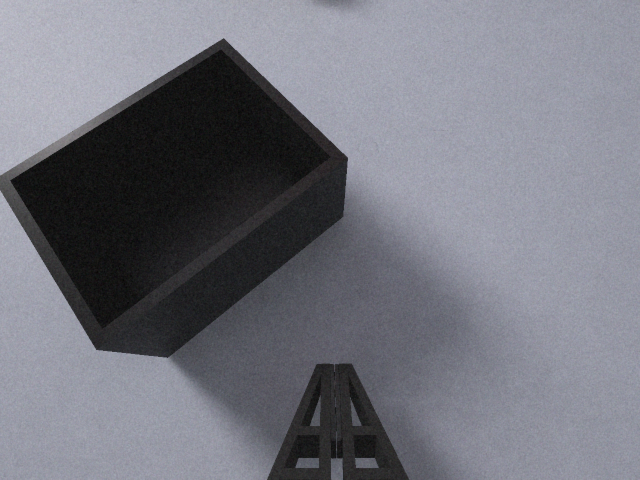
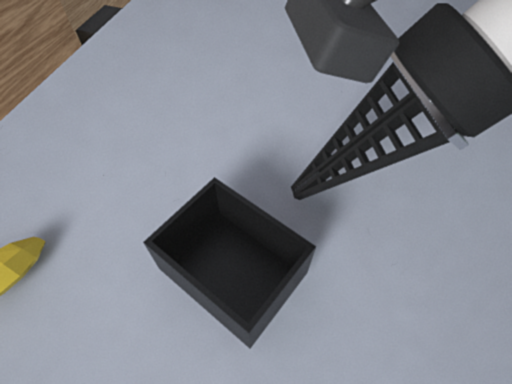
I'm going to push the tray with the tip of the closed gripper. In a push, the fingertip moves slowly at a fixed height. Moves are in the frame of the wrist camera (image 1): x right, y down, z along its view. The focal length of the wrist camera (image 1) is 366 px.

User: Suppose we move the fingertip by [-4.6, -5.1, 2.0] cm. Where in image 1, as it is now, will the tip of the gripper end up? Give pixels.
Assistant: [218, 229]

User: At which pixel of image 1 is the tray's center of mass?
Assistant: [199, 206]

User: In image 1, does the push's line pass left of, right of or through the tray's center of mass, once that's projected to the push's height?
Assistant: Through it

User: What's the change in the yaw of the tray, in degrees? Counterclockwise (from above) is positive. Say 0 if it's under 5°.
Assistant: 0
